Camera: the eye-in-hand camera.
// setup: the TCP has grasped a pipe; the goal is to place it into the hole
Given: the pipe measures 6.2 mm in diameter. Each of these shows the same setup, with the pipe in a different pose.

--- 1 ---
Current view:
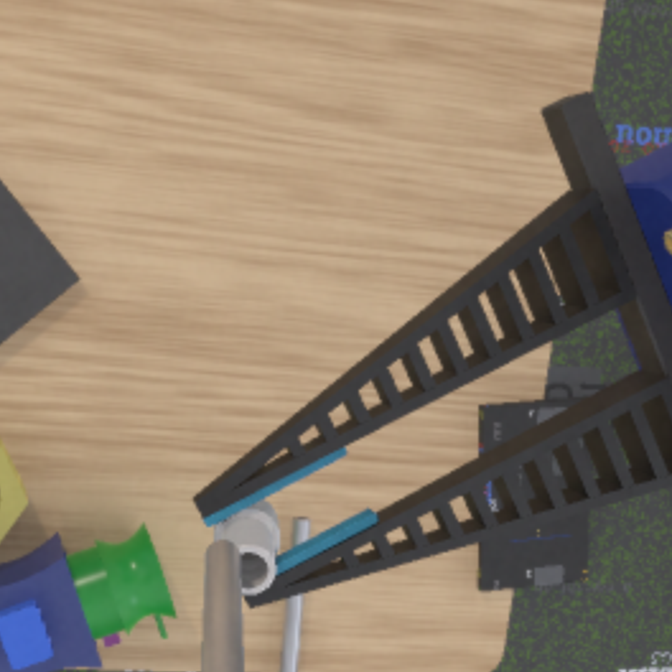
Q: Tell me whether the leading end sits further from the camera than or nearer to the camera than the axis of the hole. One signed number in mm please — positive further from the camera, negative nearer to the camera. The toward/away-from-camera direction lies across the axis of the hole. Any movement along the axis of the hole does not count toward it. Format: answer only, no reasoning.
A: -4
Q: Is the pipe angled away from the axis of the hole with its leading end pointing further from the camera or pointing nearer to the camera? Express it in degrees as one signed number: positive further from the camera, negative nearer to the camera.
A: 0
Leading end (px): (222, 556)

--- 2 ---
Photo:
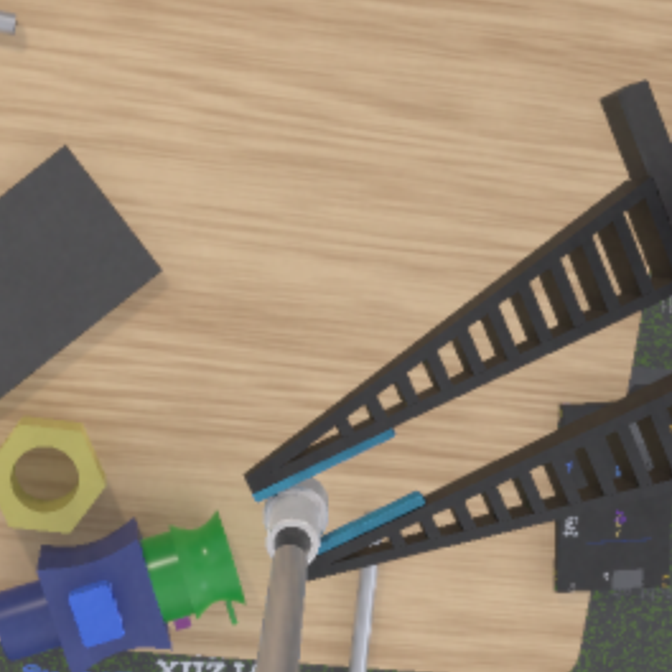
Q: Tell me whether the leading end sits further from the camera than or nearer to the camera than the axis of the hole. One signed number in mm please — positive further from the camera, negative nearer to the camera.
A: 0
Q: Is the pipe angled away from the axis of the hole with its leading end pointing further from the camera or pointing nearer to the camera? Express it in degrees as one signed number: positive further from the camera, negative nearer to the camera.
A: 0
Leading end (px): (289, 561)

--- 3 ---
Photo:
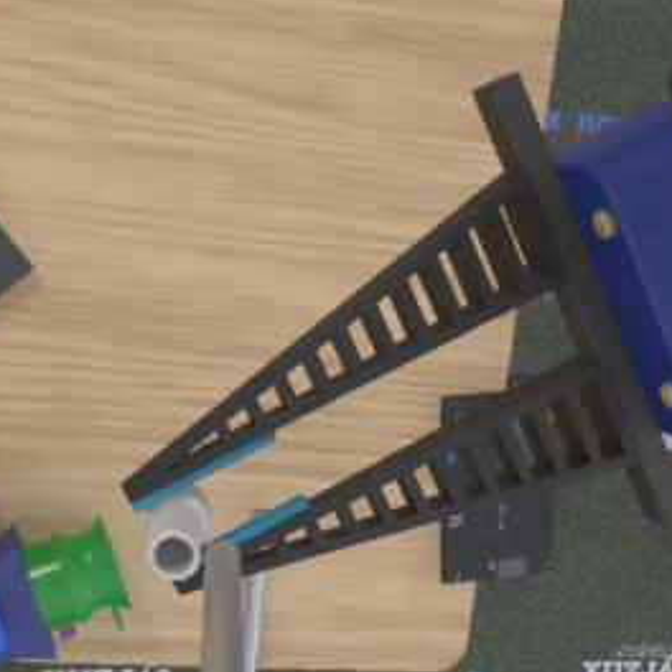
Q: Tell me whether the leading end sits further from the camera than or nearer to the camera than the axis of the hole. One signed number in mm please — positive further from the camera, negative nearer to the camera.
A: -1
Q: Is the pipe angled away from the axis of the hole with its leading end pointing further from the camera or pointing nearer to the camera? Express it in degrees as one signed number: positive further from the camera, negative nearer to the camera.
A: 0
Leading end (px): (222, 556)

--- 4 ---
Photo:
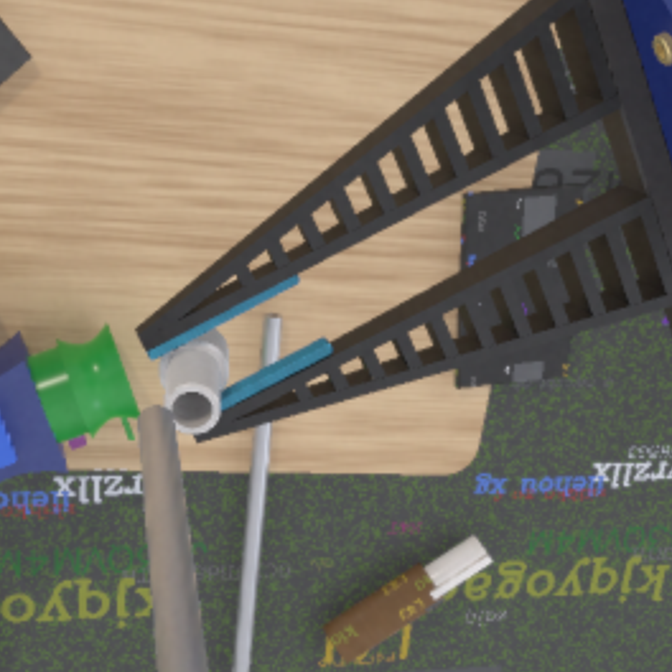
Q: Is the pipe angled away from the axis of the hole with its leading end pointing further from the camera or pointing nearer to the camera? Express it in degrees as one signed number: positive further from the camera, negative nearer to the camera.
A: -1
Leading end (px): (156, 421)

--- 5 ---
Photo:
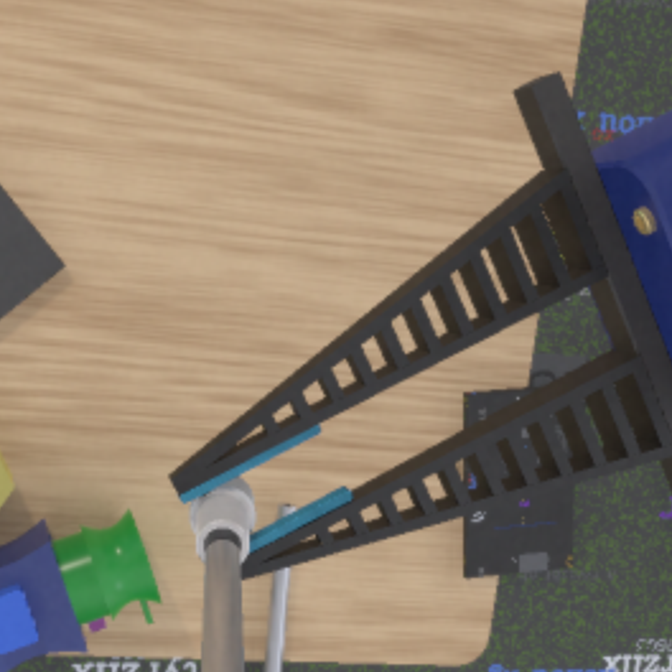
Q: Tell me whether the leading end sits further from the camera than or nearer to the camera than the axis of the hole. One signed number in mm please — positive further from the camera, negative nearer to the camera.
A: 0
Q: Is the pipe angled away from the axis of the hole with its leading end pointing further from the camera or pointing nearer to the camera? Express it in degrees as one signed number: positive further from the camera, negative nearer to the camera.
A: 0
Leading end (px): (222, 556)

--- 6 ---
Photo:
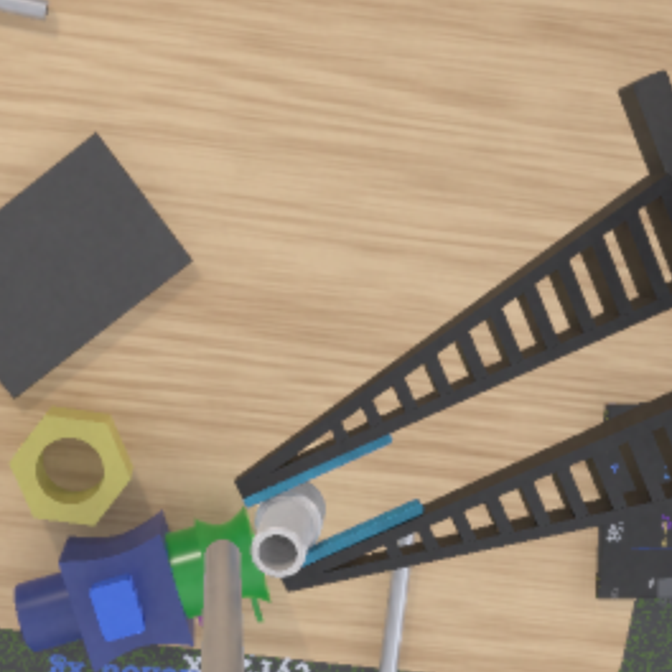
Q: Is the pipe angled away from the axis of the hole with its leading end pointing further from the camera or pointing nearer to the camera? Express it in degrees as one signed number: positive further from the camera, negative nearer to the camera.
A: 4
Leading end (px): (222, 556)

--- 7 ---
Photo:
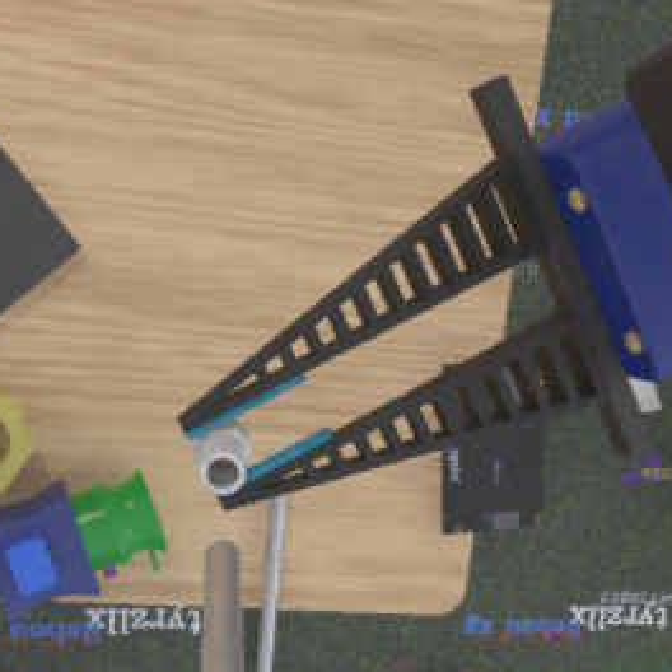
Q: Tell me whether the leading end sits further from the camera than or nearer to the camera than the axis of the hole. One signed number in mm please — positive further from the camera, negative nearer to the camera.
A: 0
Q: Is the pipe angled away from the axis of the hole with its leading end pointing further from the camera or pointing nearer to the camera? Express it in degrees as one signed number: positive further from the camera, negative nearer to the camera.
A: 0
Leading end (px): (222, 556)

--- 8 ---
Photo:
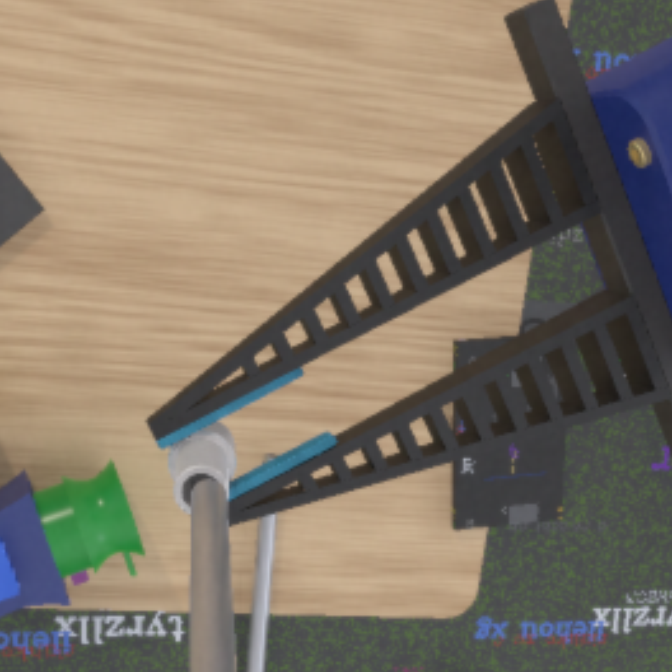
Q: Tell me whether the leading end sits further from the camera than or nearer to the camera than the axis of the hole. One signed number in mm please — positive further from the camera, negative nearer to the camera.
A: 0
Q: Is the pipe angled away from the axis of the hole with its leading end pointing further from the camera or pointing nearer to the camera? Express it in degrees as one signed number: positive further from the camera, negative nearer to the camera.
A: -4
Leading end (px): (208, 495)
